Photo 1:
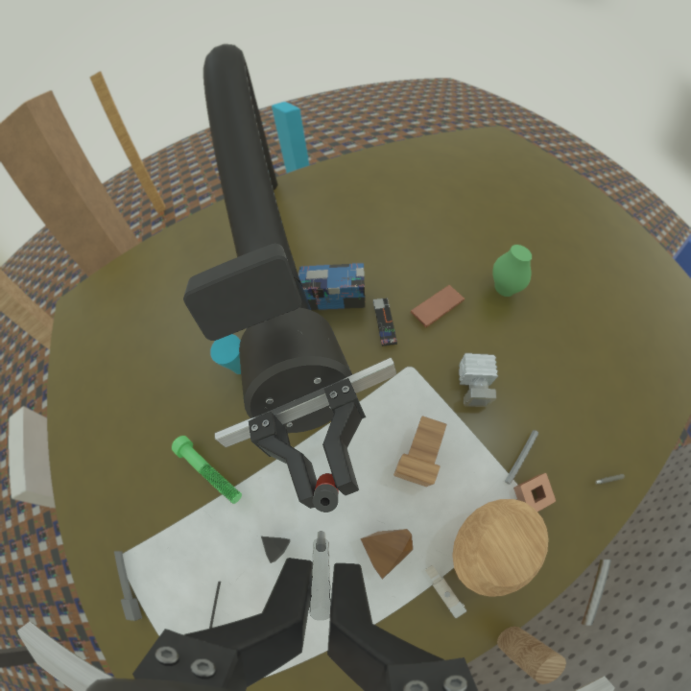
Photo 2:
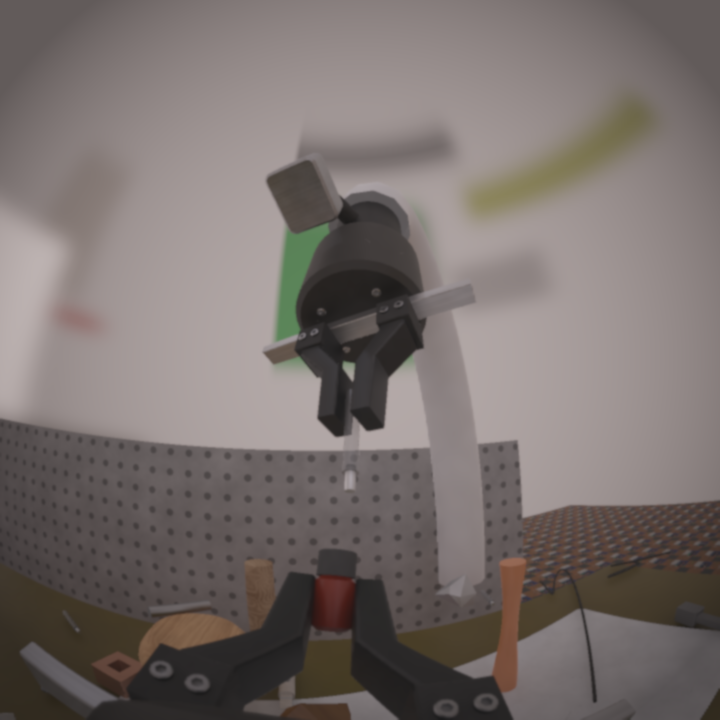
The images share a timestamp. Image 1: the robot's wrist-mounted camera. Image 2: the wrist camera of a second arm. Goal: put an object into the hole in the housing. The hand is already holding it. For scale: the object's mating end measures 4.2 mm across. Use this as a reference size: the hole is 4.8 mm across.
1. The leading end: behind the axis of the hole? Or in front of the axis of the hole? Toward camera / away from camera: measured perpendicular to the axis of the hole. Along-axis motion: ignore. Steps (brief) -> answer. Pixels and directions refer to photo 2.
Photo 2: leading end at [349, 491], hole at [338, 552]
Photo 1: leading end at [321, 534], hole at [325, 501]
Let g be the gap along the axis, d the offset away from photo 2's camera, and s the offset to the right in photo 2
s ≈ 2.3 mm
In photo 2 it looks 23.8 mm out along the axis: 0.98 g - 0.18 d = 23.8
In photo 1 it looks 15.1 mm out along the axis: 0.43 g + 0.76 d + 0.49 s = 15.1
Solving: g = 25.1 mm, d = 4.2 mm
So: behind

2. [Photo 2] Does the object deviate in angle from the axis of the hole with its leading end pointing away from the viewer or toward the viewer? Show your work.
Leading end at [349, 491]
30 mm back along its center line: [351, 427]
If it were straight, that would be at [355, 425]
The difference has a component of 1.9 px away from the viewer
At about 1.24 px/mm, that's 1.9 / 1.24 = 1.5 mm
Its rear end leans asin(1.5 / 30) = 3° that way, so its leading end points toward the viewer
So: toward

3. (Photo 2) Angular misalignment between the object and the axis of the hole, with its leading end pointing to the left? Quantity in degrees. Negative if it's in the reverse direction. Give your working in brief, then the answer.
Leading end at [349, 491]
30 mm back along its center line: [351, 427]
If it were straight, that would be at [355, 425]
The difference has a component of 3.1 px to the left
At about 2.34 px/mm, that's 3.1 / 2.34 = 1.3 mm
Its rear end leans asin(1.3 / 30) = 2° that way, so its leading end points to the right
So: -2

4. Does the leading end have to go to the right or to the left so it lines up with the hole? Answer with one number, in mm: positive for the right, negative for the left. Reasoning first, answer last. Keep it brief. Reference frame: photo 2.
Leading end at [349, 491], hole at [338, 552]
Gap along the axis ≈ 24.9 mm
Pushed straight in, it lands at [344, 554]
Its miss has a component of 6.7 px to the right
Scale that way ≈ 2.95 px/mm
Offset = 6.7 / 2.95 = 2.3 mm
So: -2.3

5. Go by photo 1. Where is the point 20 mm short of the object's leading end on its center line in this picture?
[320, 560]

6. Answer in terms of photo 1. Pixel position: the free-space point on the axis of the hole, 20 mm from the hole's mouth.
[322, 519]

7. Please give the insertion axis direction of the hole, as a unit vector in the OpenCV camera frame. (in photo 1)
[0.00, 0.07, 1.00]

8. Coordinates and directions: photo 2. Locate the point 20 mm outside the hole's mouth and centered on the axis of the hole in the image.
[342, 498]

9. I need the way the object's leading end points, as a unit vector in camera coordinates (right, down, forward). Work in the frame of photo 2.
[-0.01, 0.68, -0.73]

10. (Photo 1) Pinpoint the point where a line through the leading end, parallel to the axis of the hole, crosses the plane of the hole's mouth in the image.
[324, 510]

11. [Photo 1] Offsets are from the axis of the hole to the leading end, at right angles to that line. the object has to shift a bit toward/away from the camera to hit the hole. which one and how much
toward, 4.9 mm

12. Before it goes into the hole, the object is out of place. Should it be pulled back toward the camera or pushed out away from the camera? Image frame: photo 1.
Pulled back
